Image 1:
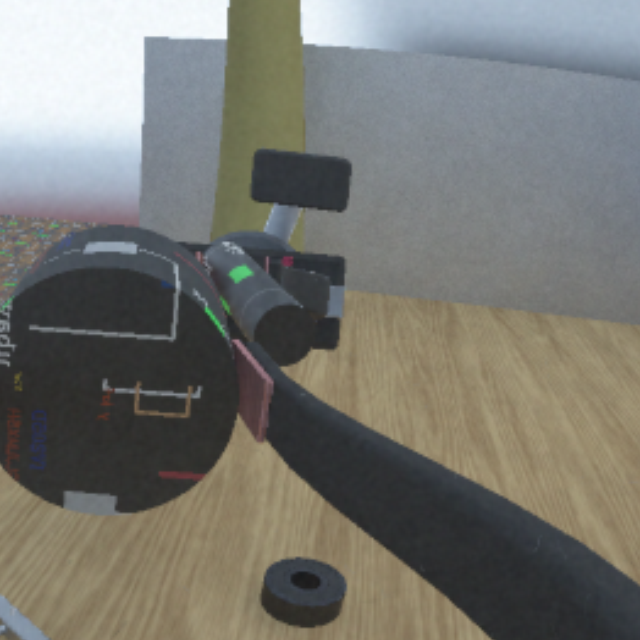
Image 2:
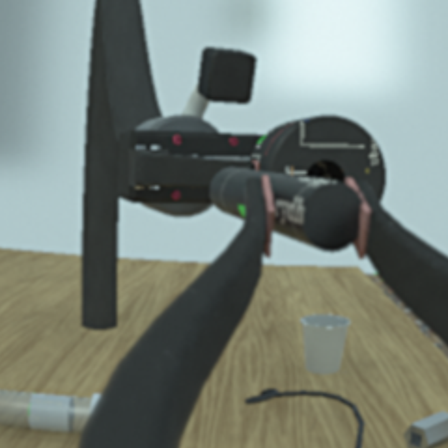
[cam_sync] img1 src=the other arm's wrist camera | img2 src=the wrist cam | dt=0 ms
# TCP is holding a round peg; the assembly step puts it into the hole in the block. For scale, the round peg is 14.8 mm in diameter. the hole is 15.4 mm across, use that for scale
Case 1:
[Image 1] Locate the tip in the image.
[285, 335]

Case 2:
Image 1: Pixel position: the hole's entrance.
[125, 337]

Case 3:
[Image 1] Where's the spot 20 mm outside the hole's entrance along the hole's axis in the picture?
[129, 309]

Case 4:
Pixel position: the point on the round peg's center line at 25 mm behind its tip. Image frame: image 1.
[259, 305]

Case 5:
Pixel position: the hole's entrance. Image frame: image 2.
[325, 181]

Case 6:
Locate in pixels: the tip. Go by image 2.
[232, 190]

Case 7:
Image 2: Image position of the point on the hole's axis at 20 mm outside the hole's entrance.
[344, 184]

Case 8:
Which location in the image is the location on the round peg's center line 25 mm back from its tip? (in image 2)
[260, 198]

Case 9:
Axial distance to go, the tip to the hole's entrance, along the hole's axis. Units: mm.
16.6 mm

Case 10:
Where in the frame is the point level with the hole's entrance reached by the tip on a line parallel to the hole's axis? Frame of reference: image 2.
[224, 188]

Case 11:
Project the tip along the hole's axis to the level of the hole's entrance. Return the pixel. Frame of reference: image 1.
[295, 361]

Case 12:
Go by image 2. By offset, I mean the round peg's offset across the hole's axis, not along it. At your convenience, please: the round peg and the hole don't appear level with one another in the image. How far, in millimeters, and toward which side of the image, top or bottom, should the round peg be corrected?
Toward the top, 1.7 mm

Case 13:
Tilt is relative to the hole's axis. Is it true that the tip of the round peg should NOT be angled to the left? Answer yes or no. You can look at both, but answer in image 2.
yes

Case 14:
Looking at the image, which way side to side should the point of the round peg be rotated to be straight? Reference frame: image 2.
Right

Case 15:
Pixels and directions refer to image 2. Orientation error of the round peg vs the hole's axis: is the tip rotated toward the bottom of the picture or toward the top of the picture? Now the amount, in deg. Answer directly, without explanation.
up, 1.3°

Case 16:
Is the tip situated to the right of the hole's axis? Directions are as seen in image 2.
no

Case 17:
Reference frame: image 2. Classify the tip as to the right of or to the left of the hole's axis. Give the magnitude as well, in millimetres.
left, 35.6 mm

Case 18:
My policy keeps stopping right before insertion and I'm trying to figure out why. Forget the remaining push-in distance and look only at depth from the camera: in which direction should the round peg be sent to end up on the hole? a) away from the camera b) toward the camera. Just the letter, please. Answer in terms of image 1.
b

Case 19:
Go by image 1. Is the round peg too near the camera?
No
